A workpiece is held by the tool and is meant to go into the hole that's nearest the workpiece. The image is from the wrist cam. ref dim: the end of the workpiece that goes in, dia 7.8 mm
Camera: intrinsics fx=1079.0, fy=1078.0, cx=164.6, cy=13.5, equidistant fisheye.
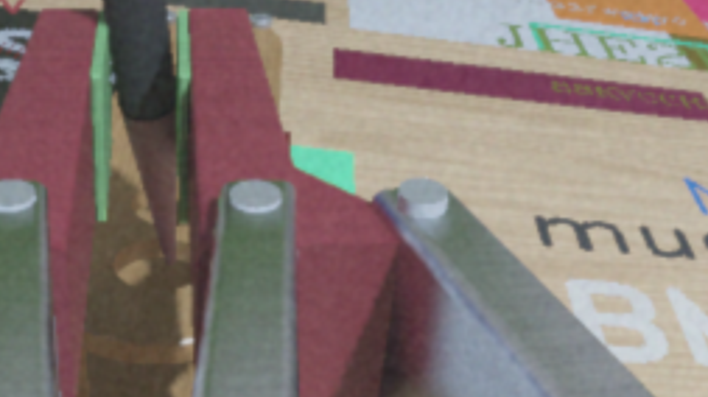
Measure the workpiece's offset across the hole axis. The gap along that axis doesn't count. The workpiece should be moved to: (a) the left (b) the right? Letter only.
a
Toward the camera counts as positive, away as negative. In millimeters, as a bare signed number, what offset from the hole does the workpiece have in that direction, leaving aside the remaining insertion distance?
2.6
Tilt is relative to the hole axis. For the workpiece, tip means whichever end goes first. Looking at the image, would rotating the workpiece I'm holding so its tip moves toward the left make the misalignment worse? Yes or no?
No
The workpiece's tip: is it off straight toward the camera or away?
Away, by 8°.
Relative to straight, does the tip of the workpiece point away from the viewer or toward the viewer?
away
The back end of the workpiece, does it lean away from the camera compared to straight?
No
